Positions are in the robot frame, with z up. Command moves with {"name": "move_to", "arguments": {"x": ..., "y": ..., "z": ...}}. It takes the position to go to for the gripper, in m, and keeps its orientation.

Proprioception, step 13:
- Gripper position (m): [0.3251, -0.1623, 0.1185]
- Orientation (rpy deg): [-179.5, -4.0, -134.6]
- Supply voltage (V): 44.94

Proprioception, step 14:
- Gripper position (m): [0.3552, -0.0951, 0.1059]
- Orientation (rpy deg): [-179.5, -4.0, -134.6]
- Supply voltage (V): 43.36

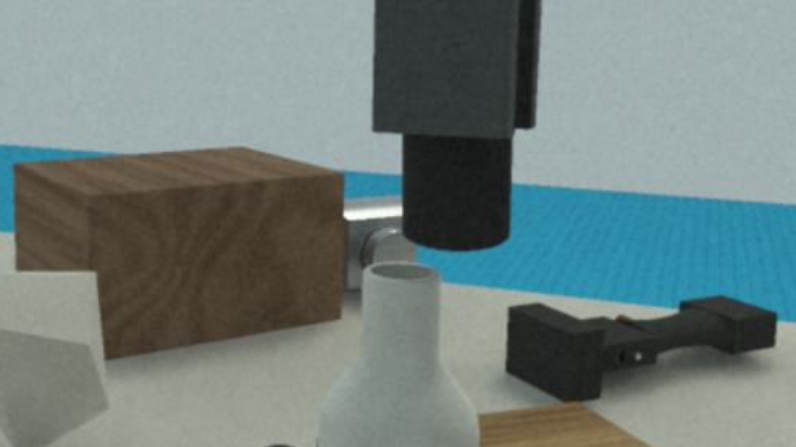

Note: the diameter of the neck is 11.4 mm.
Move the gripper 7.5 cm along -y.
{"name": "move_to", "arguments": {"x": 0.3552, "y": -0.1701, "z": 0.1059}}
